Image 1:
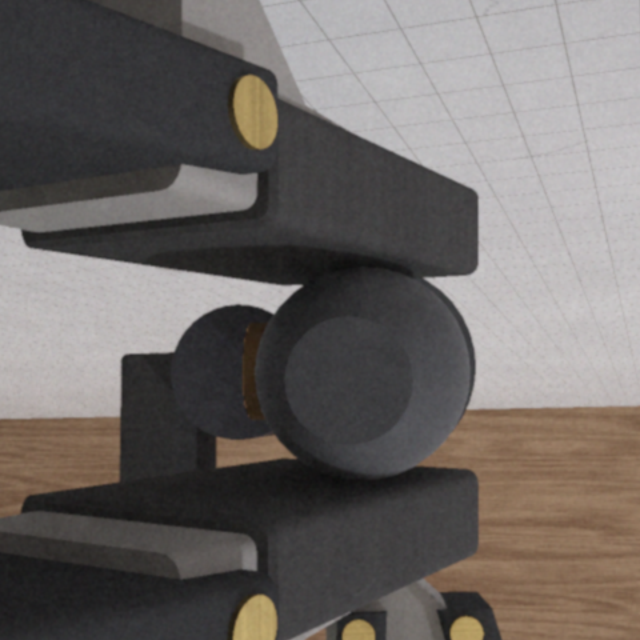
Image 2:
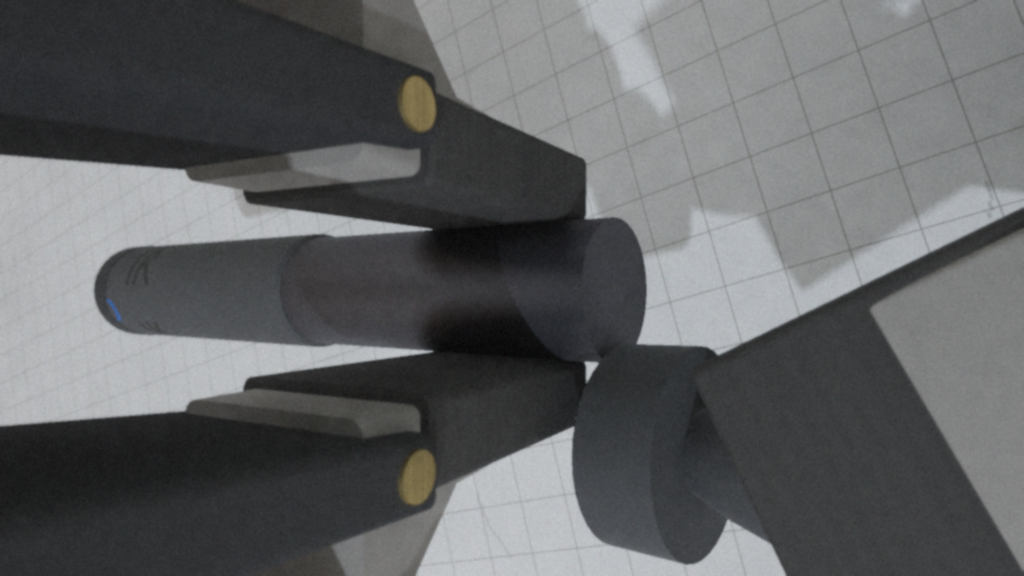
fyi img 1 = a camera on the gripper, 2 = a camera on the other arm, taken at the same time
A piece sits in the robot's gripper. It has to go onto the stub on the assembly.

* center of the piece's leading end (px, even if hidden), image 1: (378, 365)
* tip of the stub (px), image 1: (238, 371)
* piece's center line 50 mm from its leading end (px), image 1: (353, 378)
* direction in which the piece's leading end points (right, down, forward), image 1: [0.03, -0.03, 1.00]
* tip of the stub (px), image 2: (617, 290)
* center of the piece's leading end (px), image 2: (625, 442)
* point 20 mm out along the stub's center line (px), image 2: (776, 290)
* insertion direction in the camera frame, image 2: [-0.82, 0.00, 0.57]
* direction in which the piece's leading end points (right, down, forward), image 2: [-0.78, 0.03, 0.63]
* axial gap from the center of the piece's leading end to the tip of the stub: 1 mm
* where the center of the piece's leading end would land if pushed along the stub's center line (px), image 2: (618, 441)
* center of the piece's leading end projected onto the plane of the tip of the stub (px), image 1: (379, 365)
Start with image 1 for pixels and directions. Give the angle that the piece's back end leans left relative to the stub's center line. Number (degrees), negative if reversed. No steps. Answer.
1
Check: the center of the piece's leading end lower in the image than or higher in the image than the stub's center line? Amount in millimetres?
higher, 1 mm
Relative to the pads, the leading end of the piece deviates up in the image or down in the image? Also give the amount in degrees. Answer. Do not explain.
up, 2 deg
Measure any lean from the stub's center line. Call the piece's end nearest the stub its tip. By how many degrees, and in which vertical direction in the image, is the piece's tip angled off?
5° up
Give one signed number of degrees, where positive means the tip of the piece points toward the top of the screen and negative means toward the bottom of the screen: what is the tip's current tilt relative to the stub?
5
